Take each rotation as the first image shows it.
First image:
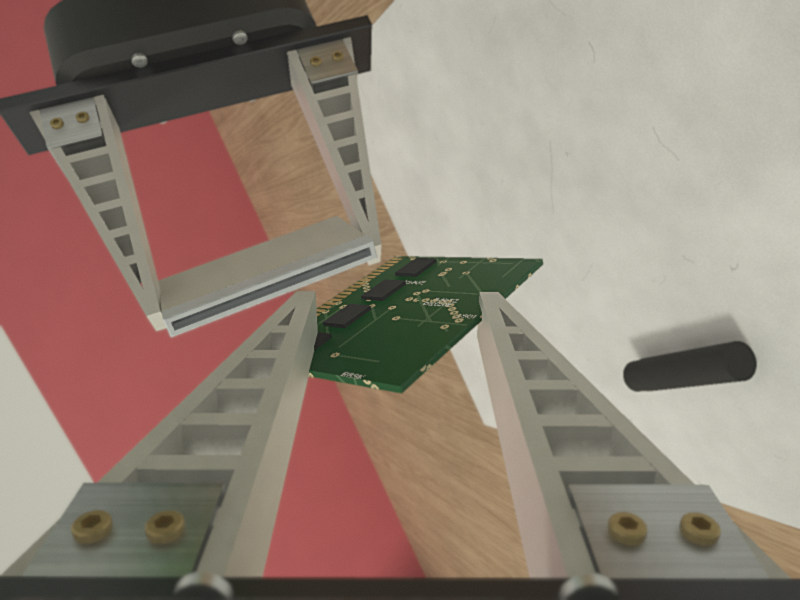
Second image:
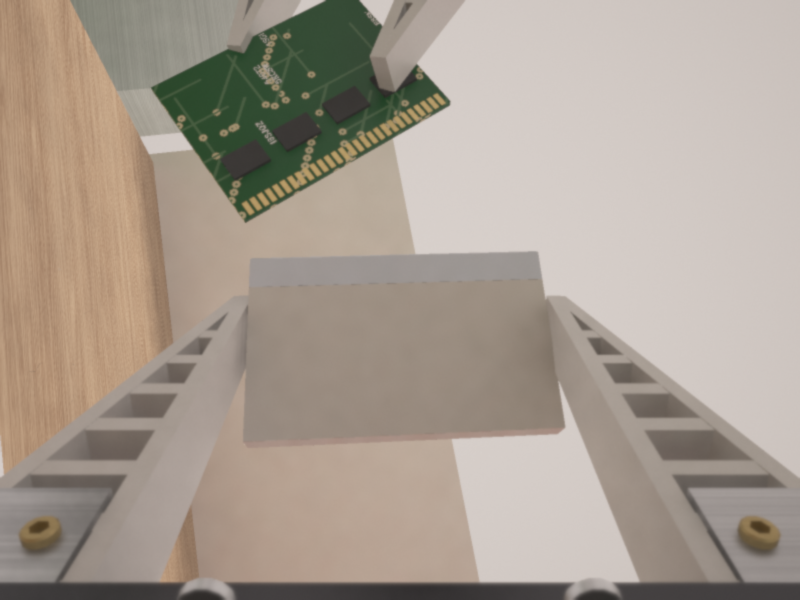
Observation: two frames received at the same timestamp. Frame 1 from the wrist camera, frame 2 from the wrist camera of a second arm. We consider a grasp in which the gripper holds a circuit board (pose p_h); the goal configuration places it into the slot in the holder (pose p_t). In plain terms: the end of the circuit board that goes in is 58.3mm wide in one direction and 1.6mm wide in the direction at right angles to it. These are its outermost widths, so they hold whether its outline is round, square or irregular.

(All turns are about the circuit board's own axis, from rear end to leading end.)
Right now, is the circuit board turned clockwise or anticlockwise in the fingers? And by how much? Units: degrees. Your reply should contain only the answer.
22° anticlockwise
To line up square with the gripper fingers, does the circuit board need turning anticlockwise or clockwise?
Clockwise
